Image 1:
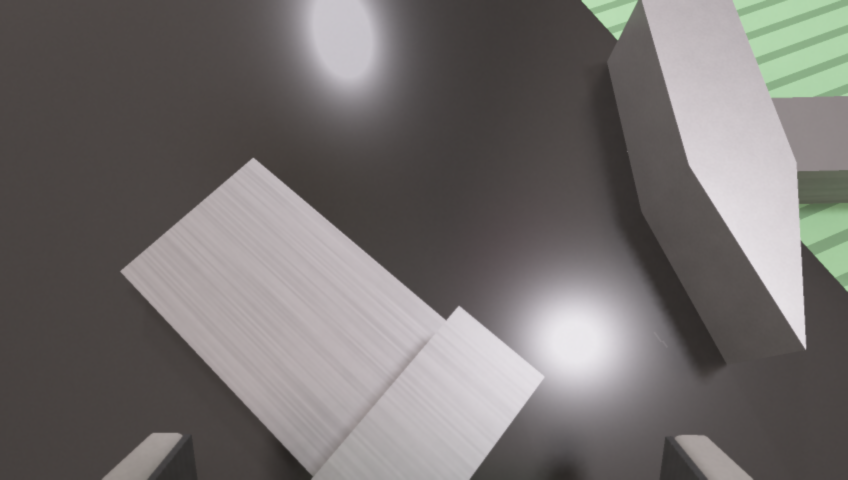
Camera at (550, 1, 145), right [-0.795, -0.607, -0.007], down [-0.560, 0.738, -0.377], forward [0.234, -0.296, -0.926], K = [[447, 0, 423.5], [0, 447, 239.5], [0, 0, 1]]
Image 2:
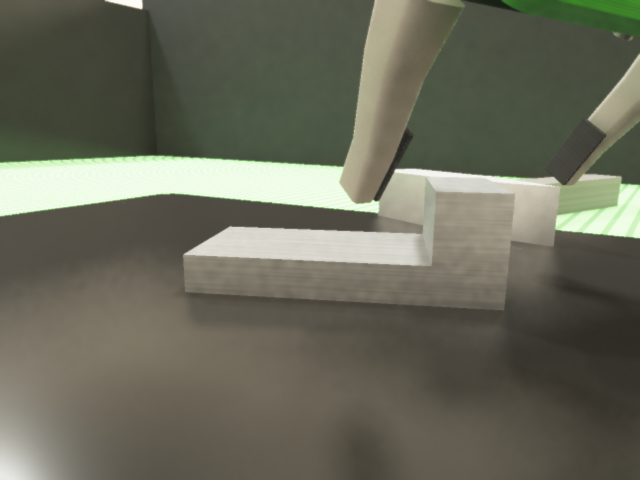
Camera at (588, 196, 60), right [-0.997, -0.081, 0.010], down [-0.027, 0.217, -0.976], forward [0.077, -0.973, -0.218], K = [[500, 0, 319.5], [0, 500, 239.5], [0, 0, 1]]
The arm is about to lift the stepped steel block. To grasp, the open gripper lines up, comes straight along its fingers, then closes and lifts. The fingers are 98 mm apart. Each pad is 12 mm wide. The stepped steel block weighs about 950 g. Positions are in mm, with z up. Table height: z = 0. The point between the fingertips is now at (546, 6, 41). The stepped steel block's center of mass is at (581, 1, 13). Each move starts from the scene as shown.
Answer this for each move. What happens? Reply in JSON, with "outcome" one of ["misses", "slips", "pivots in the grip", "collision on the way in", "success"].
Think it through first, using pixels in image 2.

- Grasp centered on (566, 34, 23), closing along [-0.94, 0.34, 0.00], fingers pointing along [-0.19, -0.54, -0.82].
Open fingertips: (291, 230) and (594, 261)
Their height above the table: 23 mm
Way in: clear.
Between the pads: nothing. They close 2 mm to the side of it.
Answer: {"outcome": "misses"}

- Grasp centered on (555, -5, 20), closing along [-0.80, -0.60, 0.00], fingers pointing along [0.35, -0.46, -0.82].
Open fingertips: (342, 244) and (519, 219)
Their height above the table: 20 mm
Way in: clear.
The fingers overlap it by 28 mm from their tips.
Width at the pads: 50 mm
Once gripped, the pads press on it head-on.
Weight: about 950 g
Center of mass: (376, 249)
The pads can hold that.
Answer: {"outcome": "success"}

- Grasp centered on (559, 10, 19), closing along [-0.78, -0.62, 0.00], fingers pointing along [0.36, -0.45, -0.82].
Open fingertips: (328, 259) and (516, 228)
Their height above the table: 19 mm
Way in: clear.
The fingers overlap it by 30 mm from their tips.
Width at the pads: 46 mm
Once gripped, the pads press on it about 10° from head-on.
Weight: about 950 g
Center of mass: (376, 249)
That's more twist than the pads can resist.
Answer: {"outcome": "pivots in the grip"}

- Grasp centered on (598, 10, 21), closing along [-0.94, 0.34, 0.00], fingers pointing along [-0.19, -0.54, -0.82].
Open fingertips: (223, 222) and (464, 246)
Their height above the table: 21 mm
Way in: a finger hits the stepped steel block at (467, 208).
Answer: {"outcome": "collision on the way in"}

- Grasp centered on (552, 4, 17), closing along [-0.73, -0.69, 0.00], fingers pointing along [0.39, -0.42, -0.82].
Open fingertips: (359, 261) and (520, 227)
Their height above the table: 17 mm
Way in: clear.
The fingers overlap it by 31 mm from their tips.
Width at the pads: 51 mm
Once gripped, the pads press on it about 20° from head-on.
Weight: about 950 g
Center of mass: (376, 249)
That's more twist than the pads can resist.
Answer: {"outcome": "pivots in the grip"}
